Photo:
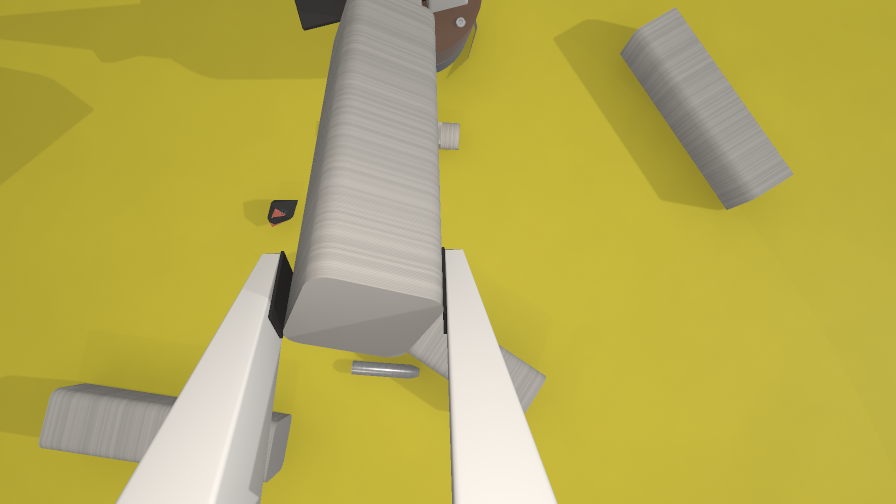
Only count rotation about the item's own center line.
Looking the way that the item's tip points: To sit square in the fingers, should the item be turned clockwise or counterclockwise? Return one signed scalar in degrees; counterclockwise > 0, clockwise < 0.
25
